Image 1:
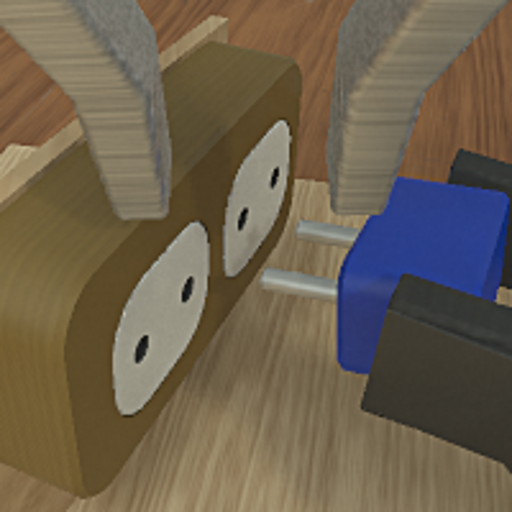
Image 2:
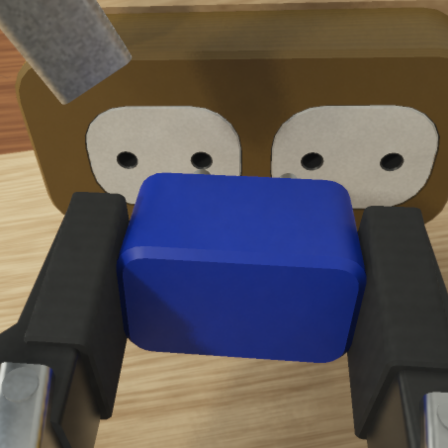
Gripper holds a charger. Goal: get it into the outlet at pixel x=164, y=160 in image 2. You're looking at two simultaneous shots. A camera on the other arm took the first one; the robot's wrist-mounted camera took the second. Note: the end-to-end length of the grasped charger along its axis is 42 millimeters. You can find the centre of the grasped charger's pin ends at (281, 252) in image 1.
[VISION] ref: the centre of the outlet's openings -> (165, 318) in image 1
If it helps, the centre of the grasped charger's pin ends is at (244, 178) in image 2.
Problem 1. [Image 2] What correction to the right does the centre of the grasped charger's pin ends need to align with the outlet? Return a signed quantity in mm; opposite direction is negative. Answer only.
-19.4
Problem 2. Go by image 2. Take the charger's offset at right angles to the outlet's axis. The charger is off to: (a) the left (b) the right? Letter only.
b
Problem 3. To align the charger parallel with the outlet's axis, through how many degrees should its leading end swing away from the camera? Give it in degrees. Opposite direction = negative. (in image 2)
-7
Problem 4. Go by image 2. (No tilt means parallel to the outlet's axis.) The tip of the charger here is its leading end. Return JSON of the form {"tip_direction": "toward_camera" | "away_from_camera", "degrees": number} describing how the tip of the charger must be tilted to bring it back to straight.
{"tip_direction": "toward_camera", "degrees": 7}
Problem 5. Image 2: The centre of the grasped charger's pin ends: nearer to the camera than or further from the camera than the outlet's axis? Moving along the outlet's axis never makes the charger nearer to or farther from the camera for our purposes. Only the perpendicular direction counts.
Nearer
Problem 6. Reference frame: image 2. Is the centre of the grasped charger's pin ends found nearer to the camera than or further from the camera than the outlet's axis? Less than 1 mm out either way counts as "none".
Nearer
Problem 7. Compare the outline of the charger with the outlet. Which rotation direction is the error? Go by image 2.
Clockwise
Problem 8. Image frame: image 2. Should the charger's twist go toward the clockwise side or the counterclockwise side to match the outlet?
counterclockwise
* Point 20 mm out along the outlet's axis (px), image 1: (262, 350)
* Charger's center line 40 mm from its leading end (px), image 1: (482, 288)
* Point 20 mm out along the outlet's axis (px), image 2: (152, 214)
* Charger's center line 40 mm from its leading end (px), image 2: (237, 306)
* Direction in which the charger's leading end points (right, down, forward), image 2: [0.09, -0.62, 0.78]
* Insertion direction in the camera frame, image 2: [0.09, -0.71, 0.70]
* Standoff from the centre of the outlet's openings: 15.1 mm
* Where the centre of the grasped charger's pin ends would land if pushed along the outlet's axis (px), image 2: (246, 138)
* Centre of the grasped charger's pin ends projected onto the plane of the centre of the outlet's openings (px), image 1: (212, 232)
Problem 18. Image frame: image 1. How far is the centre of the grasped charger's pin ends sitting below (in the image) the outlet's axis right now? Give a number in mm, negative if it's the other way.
-18.9
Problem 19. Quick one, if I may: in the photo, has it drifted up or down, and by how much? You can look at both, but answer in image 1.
Up, 18.9 mm
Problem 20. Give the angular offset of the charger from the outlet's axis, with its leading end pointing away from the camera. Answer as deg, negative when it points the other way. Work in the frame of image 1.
4
